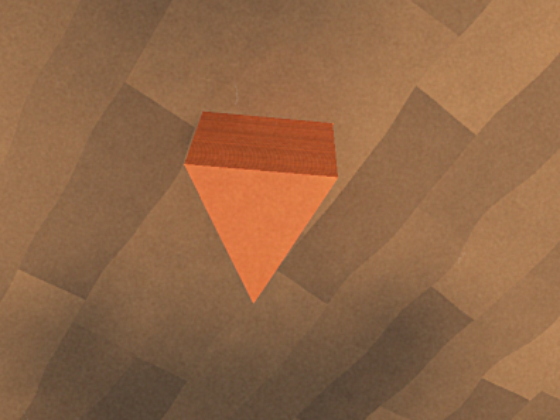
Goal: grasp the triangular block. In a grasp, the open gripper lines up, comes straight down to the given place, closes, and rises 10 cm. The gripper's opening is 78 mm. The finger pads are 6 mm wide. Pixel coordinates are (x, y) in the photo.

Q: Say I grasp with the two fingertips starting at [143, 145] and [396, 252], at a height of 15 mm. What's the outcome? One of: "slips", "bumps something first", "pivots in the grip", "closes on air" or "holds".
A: holds
